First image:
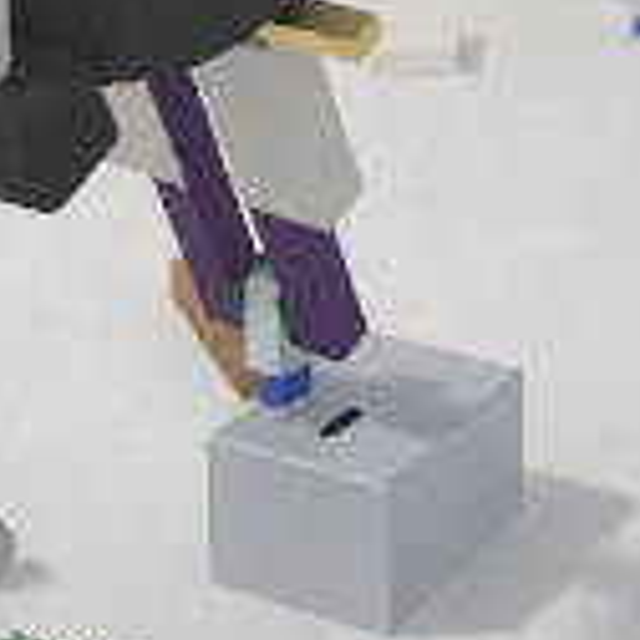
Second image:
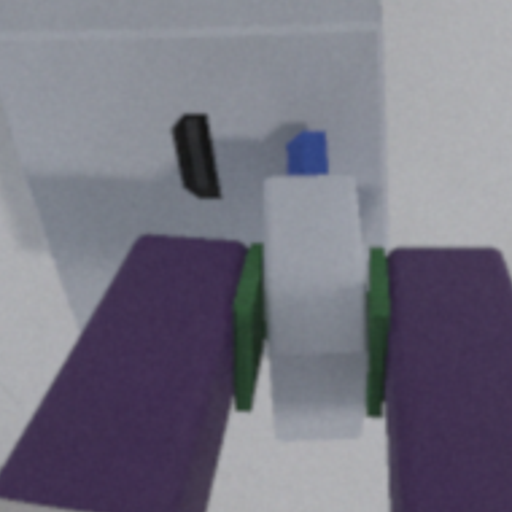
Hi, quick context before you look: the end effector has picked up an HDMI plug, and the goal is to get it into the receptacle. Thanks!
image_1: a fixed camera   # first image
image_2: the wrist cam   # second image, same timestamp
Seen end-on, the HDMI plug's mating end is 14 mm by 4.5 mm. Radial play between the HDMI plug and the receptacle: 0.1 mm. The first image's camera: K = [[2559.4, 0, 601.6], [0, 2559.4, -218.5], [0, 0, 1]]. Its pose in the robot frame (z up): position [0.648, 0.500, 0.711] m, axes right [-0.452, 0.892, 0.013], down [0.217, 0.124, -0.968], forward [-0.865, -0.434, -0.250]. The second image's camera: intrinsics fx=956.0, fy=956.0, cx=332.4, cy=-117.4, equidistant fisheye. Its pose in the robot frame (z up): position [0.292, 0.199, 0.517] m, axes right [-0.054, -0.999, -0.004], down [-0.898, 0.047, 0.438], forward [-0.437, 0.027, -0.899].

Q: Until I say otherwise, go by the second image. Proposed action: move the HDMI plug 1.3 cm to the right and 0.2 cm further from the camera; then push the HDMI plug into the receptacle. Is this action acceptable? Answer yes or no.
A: No. That move goes the wrong way. Swing the HDMI plug's rear end 4° to the left and 5° nearer to the camera, pivoting on its tip. Roll it 4° anticlockwise, as seen from its rear end. Move the HDMI plug 1.3 cm to the left and 0.2 cm further from the camera. Then push it straight in.
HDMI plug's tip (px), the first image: [290, 398]
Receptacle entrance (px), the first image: [341, 422]
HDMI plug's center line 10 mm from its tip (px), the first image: [289, 355]
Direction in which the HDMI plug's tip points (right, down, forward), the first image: [0.00, 0.99, 0.14]
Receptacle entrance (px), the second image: [195, 158]
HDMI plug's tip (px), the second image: [305, 170]
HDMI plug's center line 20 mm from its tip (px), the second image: [313, 311]
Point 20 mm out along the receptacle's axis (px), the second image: [174, 283]
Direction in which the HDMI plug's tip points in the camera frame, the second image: [-0.06, -0.52, 0.85]
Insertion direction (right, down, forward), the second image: [0.00, -0.44, 0.90]
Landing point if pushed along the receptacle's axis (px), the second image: [306, 155]
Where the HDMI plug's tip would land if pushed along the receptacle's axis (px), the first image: [290, 408]

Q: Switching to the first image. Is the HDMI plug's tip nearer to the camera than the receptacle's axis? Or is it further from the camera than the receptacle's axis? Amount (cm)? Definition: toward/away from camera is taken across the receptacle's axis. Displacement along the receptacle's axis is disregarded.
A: Further, 0.7 cm
